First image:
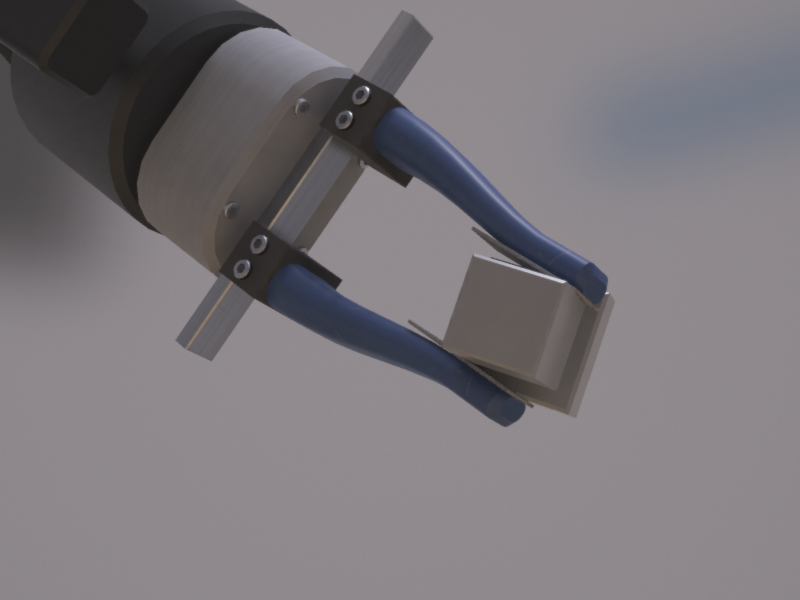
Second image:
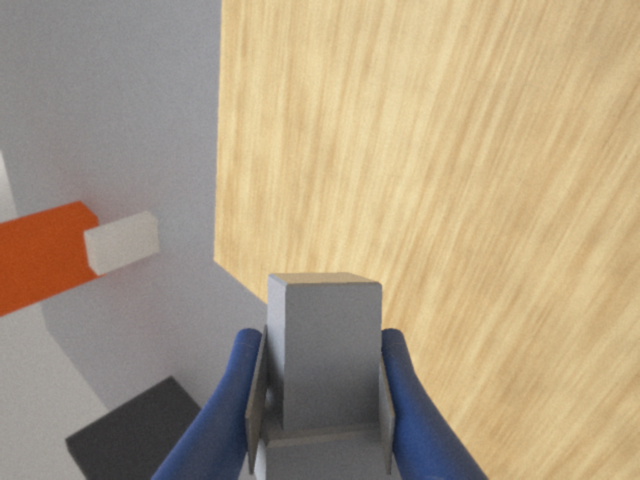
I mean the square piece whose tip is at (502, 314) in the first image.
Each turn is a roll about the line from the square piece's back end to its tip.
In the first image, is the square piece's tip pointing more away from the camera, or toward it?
toward
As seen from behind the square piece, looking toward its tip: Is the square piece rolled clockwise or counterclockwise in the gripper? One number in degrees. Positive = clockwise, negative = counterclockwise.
16
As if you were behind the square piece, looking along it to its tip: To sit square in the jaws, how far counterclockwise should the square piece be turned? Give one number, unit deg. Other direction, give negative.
16
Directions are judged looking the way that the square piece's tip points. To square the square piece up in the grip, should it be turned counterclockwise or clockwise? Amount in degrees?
counterclockwise, 16 degrees
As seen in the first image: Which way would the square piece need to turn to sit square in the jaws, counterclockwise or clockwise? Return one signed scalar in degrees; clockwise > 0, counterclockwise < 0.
16
